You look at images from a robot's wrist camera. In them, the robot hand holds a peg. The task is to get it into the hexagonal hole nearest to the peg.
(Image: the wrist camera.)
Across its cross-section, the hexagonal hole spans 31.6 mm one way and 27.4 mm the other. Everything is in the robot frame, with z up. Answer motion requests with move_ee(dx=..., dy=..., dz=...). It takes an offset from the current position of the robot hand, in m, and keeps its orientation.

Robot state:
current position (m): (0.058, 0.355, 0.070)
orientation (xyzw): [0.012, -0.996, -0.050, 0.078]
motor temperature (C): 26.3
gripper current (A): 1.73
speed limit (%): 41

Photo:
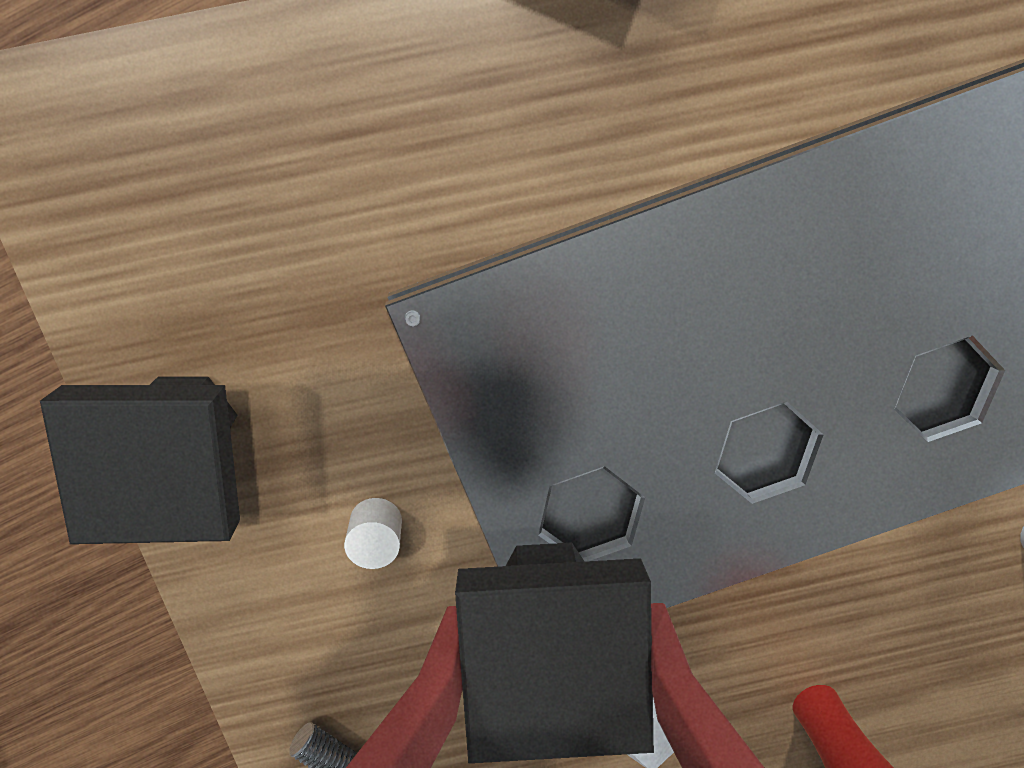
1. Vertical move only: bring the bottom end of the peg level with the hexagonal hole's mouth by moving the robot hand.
move_ee(dx=0.000, dy=0.000, dz=-0.035)
